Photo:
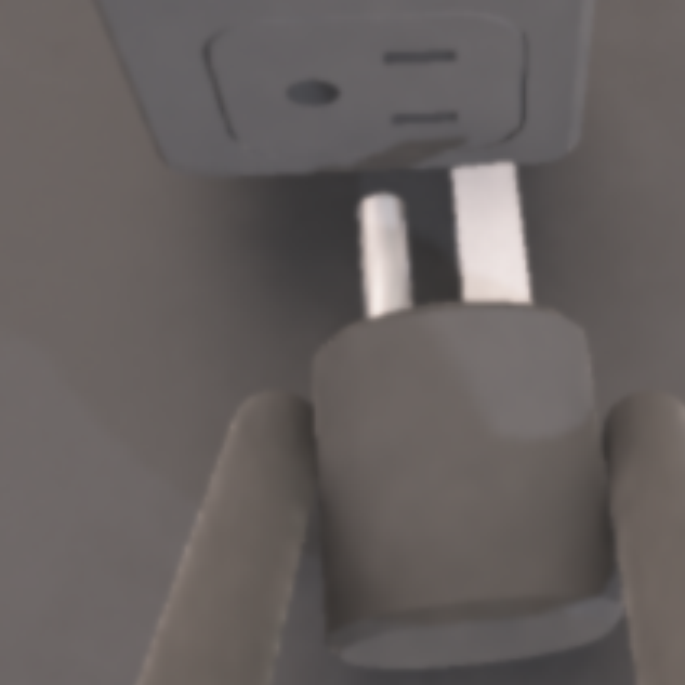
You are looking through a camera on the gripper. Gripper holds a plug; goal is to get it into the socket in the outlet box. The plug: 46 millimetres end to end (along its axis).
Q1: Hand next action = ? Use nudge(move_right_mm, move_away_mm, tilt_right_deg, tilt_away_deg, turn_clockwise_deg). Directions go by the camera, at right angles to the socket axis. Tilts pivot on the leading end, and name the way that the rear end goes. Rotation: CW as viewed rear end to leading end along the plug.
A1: nudge(-6.4, -14.2, -3, 0, 0)

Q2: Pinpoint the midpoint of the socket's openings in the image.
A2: (371, 90)

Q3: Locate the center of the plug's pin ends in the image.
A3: (435, 196)

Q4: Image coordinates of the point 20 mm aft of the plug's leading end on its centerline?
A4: (452, 375)

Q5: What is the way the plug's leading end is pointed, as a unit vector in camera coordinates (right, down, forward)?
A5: [-0.10, -0.86, 0.50]

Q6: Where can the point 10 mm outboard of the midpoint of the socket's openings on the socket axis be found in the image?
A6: (372, 180)

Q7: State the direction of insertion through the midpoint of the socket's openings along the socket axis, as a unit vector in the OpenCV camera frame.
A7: [-0.05, -0.87, 0.50]

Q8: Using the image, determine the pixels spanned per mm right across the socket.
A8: 10.0

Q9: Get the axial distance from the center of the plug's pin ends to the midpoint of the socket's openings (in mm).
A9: 5.2

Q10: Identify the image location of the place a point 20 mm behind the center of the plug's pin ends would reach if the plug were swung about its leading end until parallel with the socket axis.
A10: (441, 376)

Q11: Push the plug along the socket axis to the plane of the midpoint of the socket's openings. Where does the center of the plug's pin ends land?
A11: (434, 152)
